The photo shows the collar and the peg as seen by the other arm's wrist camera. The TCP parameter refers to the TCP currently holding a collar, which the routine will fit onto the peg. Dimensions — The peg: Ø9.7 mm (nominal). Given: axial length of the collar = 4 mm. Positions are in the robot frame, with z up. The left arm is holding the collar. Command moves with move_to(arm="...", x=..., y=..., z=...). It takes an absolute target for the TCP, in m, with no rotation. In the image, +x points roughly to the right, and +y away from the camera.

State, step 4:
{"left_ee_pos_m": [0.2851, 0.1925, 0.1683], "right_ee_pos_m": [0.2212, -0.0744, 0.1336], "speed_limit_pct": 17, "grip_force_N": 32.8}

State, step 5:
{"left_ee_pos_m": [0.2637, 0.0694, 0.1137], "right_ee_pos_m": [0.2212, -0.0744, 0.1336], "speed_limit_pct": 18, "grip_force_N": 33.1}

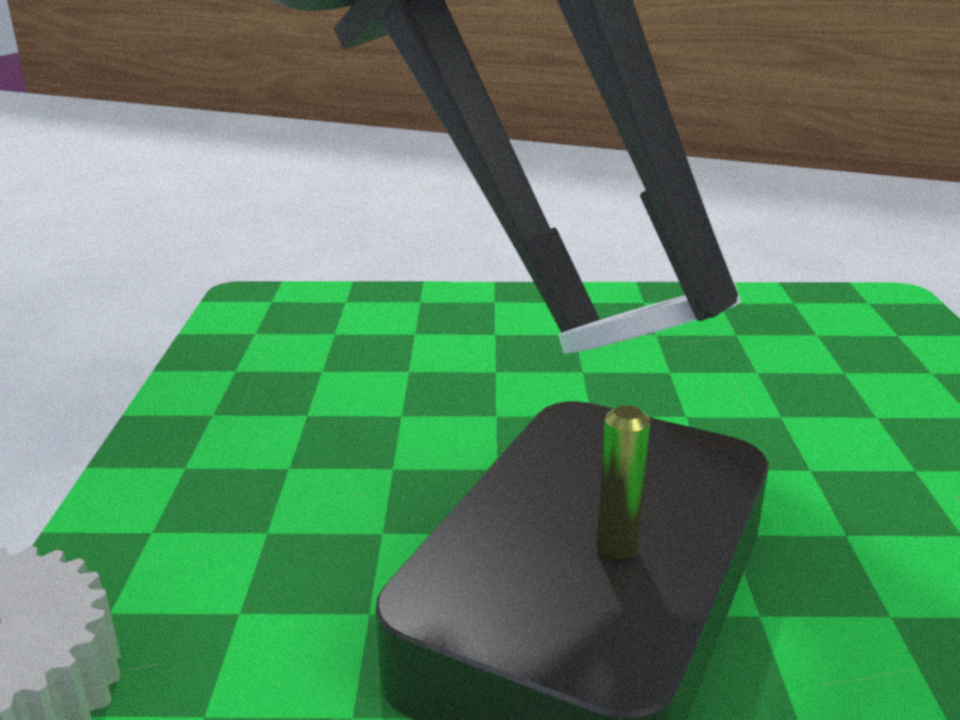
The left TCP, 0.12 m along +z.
move_to(arm="left", x=0.2637, y=0.0694, z=0.2337)
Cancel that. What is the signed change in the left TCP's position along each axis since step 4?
[-0.0214, -0.1231, -0.0546]
